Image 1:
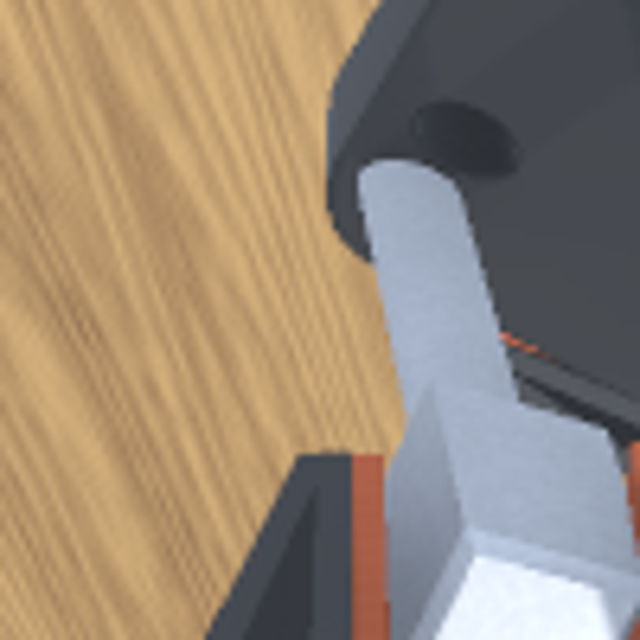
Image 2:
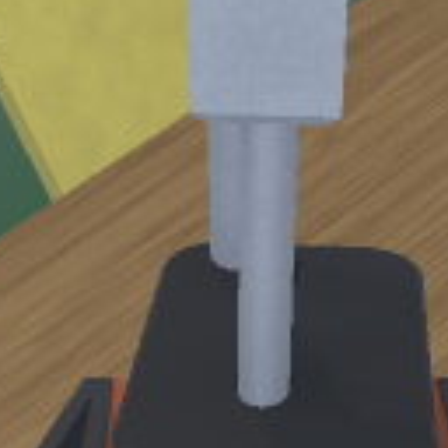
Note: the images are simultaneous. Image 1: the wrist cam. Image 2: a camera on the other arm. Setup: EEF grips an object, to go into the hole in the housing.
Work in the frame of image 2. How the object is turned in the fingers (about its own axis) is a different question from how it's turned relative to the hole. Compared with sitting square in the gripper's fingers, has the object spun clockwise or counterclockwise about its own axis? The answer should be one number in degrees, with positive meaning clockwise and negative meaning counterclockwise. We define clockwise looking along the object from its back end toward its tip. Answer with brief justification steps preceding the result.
Across its tip, its midline runs from (209, 250) to (252, 249)
Square in the fingers, that would run from (212, 254) to (250, 245)
So it's rolled about 24° clockwise
Answer: 24
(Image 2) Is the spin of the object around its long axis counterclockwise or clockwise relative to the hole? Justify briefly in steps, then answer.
Across its tip, its midline runs from (209, 250) to (252, 249)
Matched to the hole, that would run from (209, 249) to (252, 251)
So it's rolled about 8° counterclockwise
Answer: counterclockwise
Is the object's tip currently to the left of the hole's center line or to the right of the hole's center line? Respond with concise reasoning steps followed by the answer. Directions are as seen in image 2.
Tip at (231, 250), hole at (278, 271)
Gap along the axis ≈ 1.4 mm
Pushed straight in, it lands at (231, 261)
Its miss has a component of 47.0 px left
Scale that way ≈ 8.84 px/mm
Offset = 47.0 / 8.84 = 5.3 mm
Answer: left
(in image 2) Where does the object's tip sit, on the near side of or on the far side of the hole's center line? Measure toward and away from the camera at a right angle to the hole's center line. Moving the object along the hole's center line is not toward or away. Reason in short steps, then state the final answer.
Image 2: tip at (231, 250), hole at (278, 271)
Image 1: tip at (409, 192), hole at (466, 141)
Let g be the gap along the axis, d the offset away from image 2's camera, and s the offset to the right in image 2
s ≈ -5.3 mm
In image 2 it looks 2.2 mm out along the axis: 0.91 g + 0.41 d + 0.01 s = 2.2
In image 1 it looks -5.0 mm across the axis (right is positive): -0.84 d + 0.55 s = -5.0
Solving: g = 1.4 mm, d = 2.5 mm
Answer: far side
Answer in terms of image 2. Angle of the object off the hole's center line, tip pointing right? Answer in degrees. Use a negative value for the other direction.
0
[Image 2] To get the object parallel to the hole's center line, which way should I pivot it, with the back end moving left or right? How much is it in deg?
0°
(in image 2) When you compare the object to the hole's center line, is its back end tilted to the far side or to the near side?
near side
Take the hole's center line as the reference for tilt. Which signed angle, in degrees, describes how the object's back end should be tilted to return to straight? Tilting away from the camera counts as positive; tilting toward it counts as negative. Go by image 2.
+5°
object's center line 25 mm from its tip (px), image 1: (446, 339)
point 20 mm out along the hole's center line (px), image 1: (478, 243)
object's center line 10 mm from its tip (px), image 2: (231, 167)
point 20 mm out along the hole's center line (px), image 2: (283, 92)
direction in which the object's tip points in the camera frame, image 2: [0.00, 0.78, 0.63]
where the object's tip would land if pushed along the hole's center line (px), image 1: (409, 185)
